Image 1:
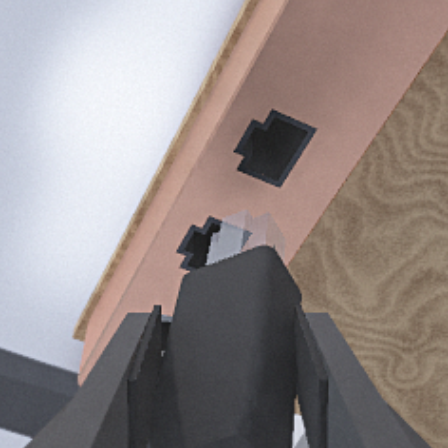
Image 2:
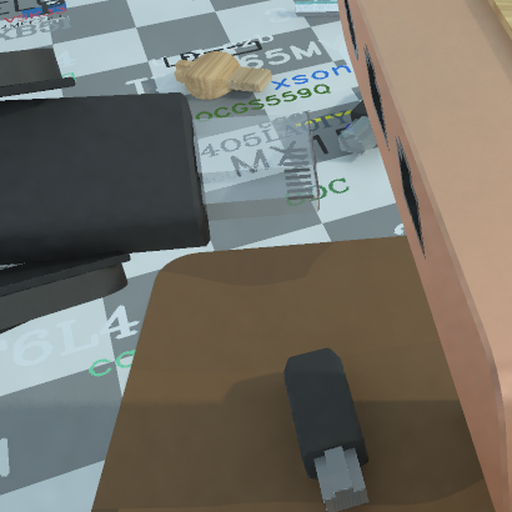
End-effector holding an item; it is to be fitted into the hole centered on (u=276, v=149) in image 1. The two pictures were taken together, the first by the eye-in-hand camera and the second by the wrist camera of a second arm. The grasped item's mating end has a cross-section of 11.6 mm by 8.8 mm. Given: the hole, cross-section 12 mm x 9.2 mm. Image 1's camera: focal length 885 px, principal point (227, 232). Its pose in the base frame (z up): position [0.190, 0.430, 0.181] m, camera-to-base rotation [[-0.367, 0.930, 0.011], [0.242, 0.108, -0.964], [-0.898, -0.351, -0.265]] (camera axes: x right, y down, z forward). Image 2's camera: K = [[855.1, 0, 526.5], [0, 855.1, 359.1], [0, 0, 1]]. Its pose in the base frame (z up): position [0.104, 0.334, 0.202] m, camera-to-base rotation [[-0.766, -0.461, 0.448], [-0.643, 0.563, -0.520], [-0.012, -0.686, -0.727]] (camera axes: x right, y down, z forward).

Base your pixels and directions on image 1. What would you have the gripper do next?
Swing the item's tail end 5.8° right and 3.2° farther from the camera, pivoting on its tip. Twist it 35.4° counterclockwise, as seen from its tail end. Move the item 5.8 mm right and 11.1 mm closer to the camera. Then slide it straight in.
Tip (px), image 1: (249, 236)
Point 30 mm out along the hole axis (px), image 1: (284, 251)
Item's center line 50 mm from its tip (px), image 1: (217, 445)
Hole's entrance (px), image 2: (410, 197)
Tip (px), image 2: (314, 163)
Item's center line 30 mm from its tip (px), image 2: (74, 180)
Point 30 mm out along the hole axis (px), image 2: (170, 241)
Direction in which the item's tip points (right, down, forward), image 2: [0.95, -0.13, 0.27]
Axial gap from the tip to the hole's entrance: 11.0 mm
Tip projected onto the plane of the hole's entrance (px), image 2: (393, 149)
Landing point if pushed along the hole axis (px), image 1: (248, 201)

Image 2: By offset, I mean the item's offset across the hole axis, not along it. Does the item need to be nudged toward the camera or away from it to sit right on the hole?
Toward it

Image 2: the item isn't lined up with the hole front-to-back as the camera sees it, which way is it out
back, away from the camera

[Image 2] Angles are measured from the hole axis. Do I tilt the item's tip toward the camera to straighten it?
Yes.

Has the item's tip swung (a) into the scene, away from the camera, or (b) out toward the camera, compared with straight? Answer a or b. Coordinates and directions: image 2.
a
